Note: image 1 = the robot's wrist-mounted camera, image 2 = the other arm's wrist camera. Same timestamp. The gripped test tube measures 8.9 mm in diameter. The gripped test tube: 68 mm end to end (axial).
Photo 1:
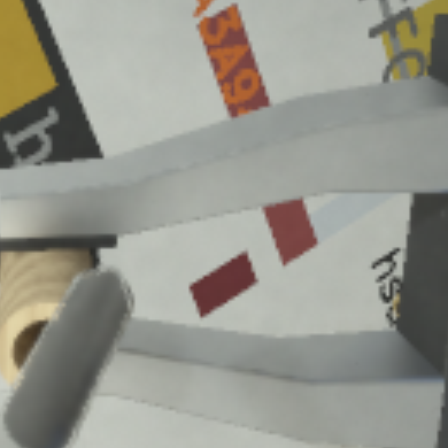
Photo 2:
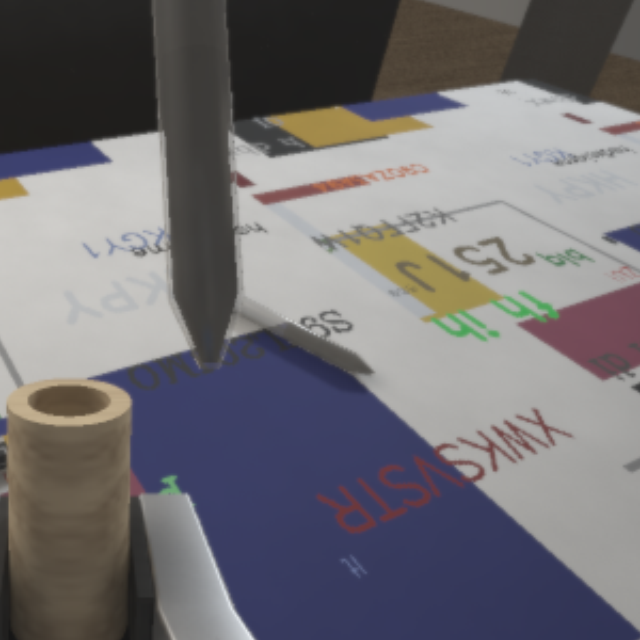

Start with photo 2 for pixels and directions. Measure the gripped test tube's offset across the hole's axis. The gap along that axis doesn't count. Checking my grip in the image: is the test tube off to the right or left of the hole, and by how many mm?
Right, 17.3 mm
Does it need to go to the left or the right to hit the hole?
left
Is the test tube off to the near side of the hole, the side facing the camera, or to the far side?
near
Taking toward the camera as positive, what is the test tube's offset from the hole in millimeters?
6.8 mm
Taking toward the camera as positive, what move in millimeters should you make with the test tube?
-6.8 mm
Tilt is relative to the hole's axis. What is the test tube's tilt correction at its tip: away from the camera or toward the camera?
The tip needs 17° away from the camera.
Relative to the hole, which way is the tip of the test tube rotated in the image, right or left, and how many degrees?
Right, 4 degrees
